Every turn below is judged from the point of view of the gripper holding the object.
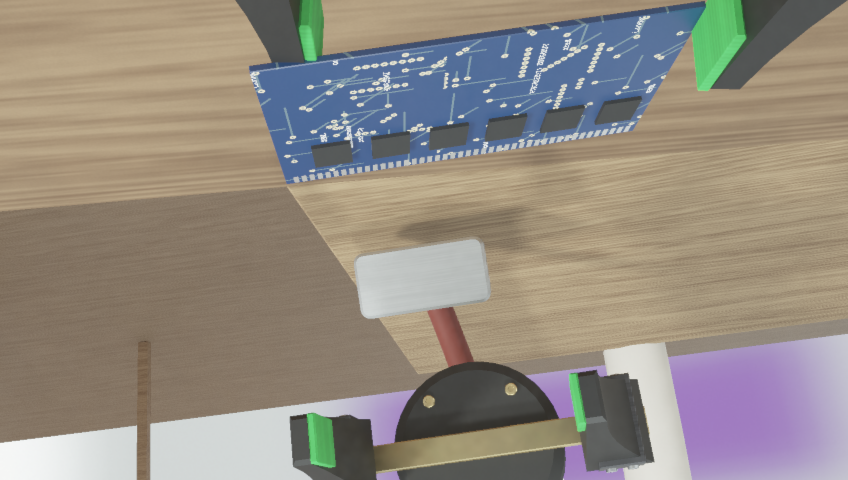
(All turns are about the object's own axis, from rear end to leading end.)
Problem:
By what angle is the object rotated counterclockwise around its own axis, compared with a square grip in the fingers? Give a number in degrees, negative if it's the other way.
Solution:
11
